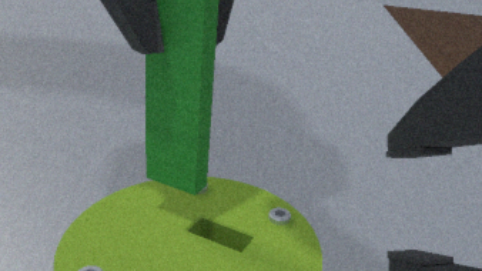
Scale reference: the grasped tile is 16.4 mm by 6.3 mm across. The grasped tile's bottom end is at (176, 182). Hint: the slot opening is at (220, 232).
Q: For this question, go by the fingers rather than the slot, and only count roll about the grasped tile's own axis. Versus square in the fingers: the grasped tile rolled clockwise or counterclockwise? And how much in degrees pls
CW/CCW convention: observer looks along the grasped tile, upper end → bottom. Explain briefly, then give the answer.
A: Across its bottom, its midline runs from (152, 173) to (201, 191)
Square in the fingers, that would run from (164, 169) to (189, 196)
So it's rolled about 30° counterclockwise
So: counterclockwise, 30°
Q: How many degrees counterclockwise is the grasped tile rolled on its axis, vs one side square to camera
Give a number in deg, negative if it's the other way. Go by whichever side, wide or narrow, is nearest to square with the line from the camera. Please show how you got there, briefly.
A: Across its bottom, its midline runs from (152, 173) to (201, 191)
Square to the camera, that would run from (146, 181) to (205, 183)
So it's rolled about 34° clockwise
So: -34
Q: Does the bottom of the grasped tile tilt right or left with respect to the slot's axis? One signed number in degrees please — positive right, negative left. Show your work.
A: Bottom at (176, 182)
30 mm back along its center line: (179, 82)
If it were straight, that would be at (175, 84)
The difference has a component of 3.8 px right
At about 3.99 px/mm, that's 3.8 / 3.99 = 1.0 mm
Its upper end leans asin(1.0 / 30) = 2° that way, so its bottom points left
So: -2
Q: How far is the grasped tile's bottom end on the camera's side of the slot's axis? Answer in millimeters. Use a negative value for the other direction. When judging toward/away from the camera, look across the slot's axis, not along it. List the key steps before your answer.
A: Bottom at (176, 182), slot at (220, 232)
Gap along the axis ≈ 11.6 mm
Pushed straight in, it lands at (176, 214)
Its miss has a component of 18.3 px away from the camera
Scale that way ≈ 2.1 px/mm
Offset = 18.3 / 2.1 = 8.7 mm
So: -8.7
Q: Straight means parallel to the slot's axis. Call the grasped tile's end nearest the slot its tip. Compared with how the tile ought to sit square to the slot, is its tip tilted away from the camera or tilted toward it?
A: Toward it
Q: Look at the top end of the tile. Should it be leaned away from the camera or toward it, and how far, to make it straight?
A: Toward the camera, 3 degrees
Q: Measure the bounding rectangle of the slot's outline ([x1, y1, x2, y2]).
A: [186, 215, 254, 251]
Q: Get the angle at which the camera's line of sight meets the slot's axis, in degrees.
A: 51°
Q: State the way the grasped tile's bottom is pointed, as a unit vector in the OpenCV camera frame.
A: [-0.14, 0.86, 0.48]
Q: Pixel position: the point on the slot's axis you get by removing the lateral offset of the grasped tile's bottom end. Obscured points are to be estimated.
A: (222, 200)
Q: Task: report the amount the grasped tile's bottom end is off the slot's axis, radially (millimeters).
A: 15.5 mm
